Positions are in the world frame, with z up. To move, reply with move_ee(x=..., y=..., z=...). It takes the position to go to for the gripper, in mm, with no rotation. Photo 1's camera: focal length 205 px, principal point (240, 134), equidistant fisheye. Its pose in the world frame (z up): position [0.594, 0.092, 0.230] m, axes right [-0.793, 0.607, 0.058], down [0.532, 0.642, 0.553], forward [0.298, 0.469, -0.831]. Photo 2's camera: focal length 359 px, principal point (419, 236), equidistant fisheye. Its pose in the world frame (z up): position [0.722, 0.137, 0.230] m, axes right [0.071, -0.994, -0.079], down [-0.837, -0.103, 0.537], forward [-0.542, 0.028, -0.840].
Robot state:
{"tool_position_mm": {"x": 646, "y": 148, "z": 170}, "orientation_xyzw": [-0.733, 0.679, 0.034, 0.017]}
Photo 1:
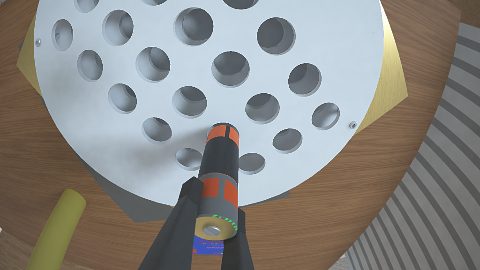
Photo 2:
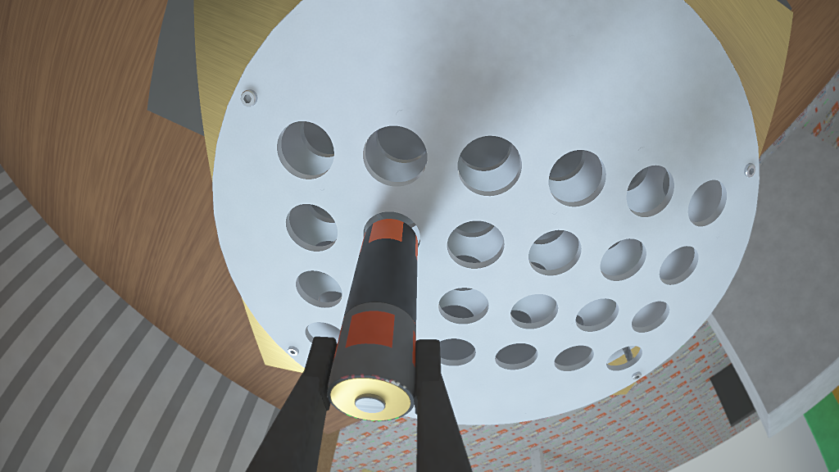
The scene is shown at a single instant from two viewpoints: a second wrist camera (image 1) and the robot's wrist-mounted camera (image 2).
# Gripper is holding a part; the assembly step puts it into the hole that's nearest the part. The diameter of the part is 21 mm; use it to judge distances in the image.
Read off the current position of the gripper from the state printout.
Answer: {"x": 646, "y": 148, "z": 170}
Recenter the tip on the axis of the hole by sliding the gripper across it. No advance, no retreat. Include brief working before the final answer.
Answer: Now at {"x": 646, "y": 148, "z": 170}
Move by {"x": 1, "y": 0, "z": 0}
x: 646 + 1 = 647
y: 148 + 0 = 148
z: 170 + 0 = 170
=> move_ee(x=647, y=148, z=170)
